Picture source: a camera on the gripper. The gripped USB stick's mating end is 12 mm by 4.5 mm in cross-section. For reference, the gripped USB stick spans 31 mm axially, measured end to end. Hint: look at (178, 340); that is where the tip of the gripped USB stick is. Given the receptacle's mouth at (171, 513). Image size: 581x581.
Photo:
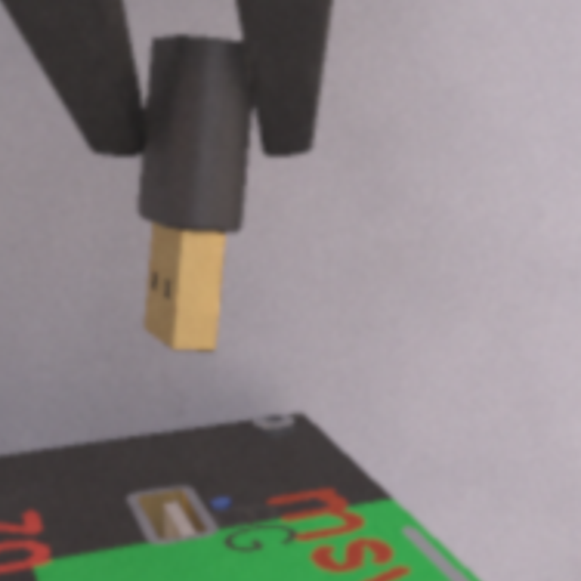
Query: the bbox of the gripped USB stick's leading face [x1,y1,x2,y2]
[142, 330, 216, 352]
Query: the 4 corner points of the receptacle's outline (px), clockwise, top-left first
(136, 496), (182, 489), (209, 531), (159, 540)
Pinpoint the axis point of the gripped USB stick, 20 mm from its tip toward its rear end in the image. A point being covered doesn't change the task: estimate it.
(194, 146)
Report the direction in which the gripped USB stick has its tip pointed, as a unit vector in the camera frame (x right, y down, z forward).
[-0.10, 0.99, 0.08]
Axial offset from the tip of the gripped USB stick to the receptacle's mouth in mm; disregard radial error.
18.5 mm
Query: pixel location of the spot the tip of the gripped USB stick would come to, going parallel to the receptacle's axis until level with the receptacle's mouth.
(186, 511)
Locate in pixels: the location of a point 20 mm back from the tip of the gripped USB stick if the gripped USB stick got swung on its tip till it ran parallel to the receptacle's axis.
(169, 146)
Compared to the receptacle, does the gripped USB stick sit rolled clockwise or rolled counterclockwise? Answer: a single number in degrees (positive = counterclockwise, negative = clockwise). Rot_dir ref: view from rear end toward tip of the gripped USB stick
3
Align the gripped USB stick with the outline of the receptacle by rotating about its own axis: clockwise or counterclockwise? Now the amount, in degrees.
3° clockwise
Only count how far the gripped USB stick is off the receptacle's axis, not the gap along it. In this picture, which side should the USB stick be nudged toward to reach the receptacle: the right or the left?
It should be nudged toward the left.
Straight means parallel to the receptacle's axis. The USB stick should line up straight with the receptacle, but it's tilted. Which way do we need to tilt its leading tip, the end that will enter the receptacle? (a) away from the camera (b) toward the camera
a
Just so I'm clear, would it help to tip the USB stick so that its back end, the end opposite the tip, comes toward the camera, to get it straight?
Yes
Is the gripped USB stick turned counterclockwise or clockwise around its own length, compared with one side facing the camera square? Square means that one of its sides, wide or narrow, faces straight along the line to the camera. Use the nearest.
Counterclockwise
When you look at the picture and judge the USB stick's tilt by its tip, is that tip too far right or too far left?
The tip is too far left.
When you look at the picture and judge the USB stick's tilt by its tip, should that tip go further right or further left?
The tip should go further right.
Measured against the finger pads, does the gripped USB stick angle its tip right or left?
Left
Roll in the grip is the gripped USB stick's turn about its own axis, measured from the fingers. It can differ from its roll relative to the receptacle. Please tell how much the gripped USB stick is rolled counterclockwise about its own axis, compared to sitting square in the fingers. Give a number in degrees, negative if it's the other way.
28
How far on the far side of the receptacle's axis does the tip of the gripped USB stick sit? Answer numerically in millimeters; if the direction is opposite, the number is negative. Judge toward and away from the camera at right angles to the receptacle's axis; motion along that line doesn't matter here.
0.3
